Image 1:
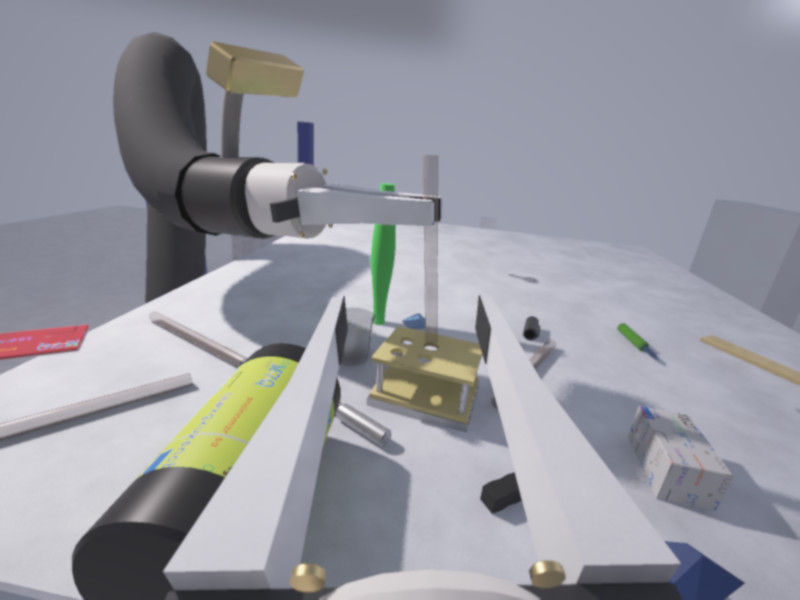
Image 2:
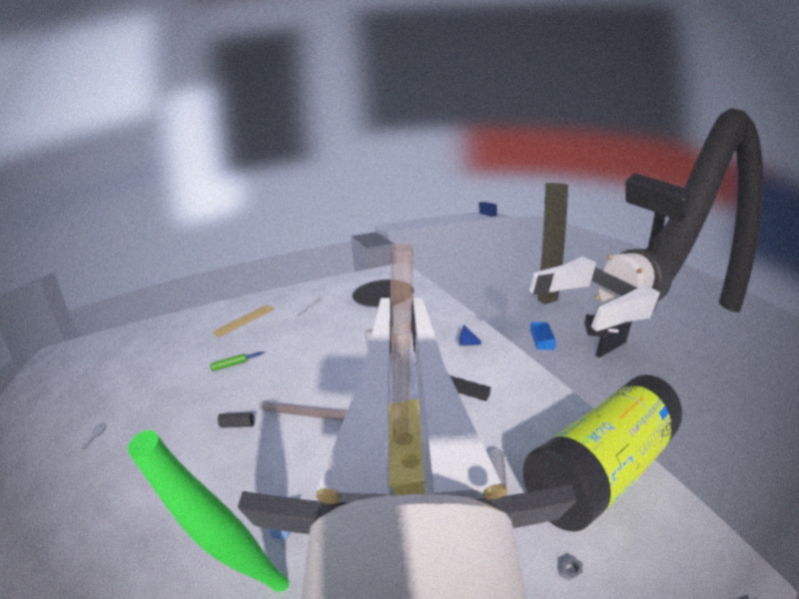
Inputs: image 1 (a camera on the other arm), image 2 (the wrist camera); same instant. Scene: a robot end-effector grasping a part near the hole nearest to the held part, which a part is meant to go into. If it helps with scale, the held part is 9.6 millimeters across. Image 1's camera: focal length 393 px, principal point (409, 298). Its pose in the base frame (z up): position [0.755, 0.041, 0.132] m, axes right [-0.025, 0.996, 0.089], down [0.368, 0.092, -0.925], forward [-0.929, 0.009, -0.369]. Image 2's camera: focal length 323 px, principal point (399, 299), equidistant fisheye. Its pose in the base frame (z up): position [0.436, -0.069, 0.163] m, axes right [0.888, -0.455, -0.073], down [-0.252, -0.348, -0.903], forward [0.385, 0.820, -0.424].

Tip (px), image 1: (431, 342)
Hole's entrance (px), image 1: (431, 346)
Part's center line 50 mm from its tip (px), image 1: (431, 279)
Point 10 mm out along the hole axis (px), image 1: (432, 334)
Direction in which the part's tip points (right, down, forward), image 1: [0.03, 0.92, 0.39]
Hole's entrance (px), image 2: (404, 438)
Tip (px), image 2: (400, 438)
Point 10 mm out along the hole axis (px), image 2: (403, 429)
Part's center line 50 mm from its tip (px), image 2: (400, 387)
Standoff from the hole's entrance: 1.9 mm
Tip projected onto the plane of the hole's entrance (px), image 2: (400, 440)
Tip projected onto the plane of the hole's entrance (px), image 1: (431, 344)
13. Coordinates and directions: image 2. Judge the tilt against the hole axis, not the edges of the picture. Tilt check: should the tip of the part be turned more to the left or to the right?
right
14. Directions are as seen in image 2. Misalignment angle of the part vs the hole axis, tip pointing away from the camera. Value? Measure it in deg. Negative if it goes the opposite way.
5
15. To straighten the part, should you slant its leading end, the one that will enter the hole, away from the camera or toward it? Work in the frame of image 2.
toward
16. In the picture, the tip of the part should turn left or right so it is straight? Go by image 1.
left
